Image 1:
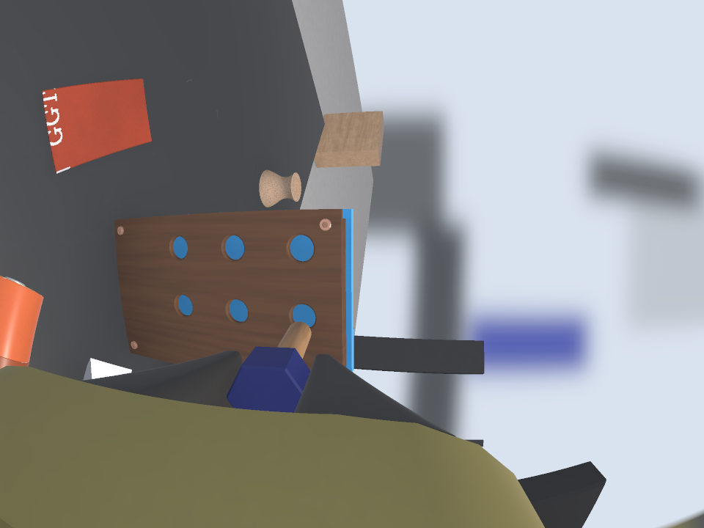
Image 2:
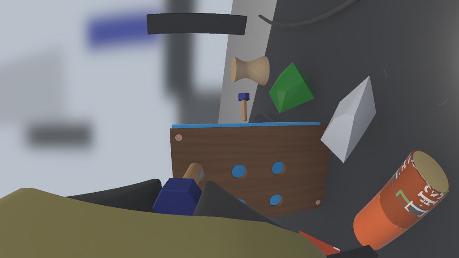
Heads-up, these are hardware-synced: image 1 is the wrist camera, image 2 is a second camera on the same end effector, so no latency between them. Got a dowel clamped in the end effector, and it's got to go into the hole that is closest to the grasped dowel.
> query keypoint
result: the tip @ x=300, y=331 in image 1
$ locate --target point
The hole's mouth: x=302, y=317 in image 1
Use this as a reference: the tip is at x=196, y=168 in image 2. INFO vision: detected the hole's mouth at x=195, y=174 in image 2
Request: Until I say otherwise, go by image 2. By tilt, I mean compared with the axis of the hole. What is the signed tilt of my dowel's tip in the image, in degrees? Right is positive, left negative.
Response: 11°

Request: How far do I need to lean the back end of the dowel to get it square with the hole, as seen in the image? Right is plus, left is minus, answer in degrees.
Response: 11°

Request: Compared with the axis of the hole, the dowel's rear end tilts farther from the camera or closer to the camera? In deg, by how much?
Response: 0°

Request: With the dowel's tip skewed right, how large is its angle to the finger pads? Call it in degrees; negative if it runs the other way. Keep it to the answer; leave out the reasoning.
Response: 0

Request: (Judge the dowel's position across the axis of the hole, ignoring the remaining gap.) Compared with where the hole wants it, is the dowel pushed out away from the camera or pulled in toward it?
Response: Pulled in

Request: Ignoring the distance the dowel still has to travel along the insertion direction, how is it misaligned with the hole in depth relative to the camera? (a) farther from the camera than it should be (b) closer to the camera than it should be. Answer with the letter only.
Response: b

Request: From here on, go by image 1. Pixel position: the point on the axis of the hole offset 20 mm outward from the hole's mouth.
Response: x=282, y=335

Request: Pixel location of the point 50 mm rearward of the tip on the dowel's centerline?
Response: x=267, y=400

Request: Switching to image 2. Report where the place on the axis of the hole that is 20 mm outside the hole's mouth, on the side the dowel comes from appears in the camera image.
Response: x=197, y=186

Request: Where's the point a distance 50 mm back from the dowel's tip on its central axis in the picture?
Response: x=176, y=209

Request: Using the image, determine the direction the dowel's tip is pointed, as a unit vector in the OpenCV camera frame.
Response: [0.00, -0.15, 0.99]

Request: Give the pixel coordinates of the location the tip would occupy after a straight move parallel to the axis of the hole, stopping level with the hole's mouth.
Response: x=196, y=167

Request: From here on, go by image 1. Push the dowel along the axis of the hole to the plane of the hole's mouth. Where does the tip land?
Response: x=302, y=329

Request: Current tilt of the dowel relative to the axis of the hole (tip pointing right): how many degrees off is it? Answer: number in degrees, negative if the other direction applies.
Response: -11

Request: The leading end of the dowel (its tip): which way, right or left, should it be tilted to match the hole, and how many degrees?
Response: Right, 11°
